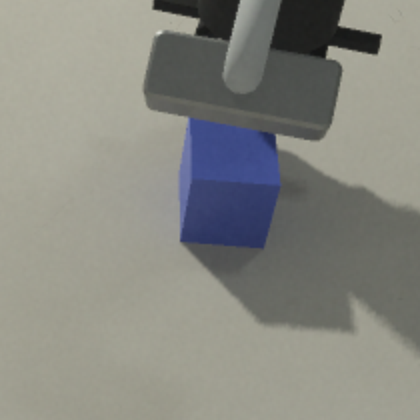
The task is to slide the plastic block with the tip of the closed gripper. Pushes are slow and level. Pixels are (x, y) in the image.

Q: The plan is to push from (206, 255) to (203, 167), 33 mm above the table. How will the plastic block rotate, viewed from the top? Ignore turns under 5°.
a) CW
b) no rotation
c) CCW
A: a
